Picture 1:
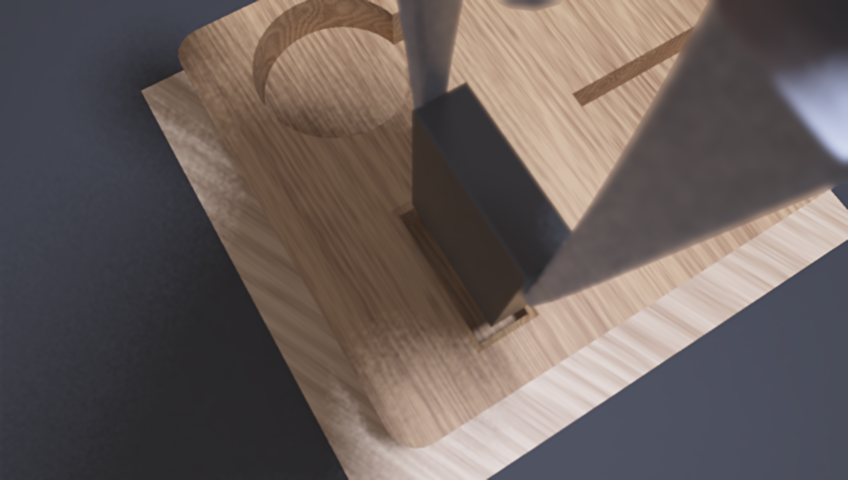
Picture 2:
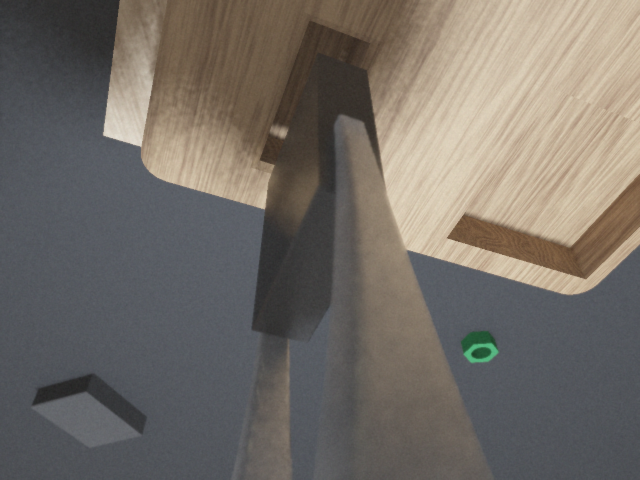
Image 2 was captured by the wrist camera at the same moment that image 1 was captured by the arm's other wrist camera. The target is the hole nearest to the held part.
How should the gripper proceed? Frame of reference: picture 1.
It's lined up and straight, so guide it straight in.
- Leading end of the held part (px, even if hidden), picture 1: [469, 253]
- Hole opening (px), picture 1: [462, 262]
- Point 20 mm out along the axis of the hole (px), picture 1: [468, 241]
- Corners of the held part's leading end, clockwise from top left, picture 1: [414, 205], [450, 185], [527, 302], [491, 325]
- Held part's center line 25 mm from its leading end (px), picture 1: [479, 223]
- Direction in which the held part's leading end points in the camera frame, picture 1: [-0.02, 0.30, 0.96]
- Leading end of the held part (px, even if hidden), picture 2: [313, 129]
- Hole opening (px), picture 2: [310, 110]
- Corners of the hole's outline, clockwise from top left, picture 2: [309, 23], [371, 46], [311, 180], [258, 164]
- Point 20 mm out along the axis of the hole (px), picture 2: [309, 149]
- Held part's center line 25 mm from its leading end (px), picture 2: [313, 186]
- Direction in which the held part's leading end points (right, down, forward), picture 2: [0.00, -0.67, 0.74]
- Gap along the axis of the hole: 0.87 cm
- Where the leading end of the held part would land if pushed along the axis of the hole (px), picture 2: [313, 113]
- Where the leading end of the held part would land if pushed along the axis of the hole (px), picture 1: [467, 261]
